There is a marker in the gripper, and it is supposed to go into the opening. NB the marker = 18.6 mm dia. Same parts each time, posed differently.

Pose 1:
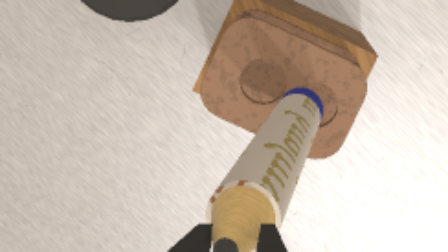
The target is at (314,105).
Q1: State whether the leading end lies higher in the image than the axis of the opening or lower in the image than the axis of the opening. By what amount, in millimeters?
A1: 0 mm

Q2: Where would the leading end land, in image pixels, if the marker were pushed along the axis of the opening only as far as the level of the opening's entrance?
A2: (301,105)

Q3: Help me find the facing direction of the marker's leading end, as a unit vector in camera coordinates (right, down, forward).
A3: [0.13, -0.05, 0.99]

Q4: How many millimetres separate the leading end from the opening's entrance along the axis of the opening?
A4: Unclear from nearly end-on: about 0 to 10 mm. A look from the side would settle it.

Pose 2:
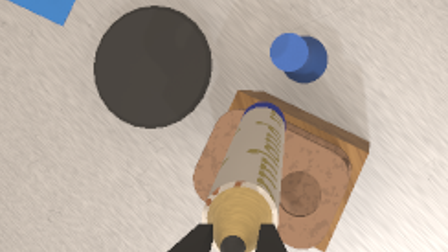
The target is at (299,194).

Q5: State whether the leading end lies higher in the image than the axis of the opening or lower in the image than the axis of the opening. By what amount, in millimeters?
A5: Higher, 32 mm

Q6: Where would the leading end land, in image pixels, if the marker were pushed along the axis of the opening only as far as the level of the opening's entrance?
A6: (272,121)

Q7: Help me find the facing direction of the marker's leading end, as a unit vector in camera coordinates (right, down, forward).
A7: [0.00, 0.00, 1.00]

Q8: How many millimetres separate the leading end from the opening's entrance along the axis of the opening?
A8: Unclear from nearly end-on: about 0 to 30 mm. A look from the side would settle it.
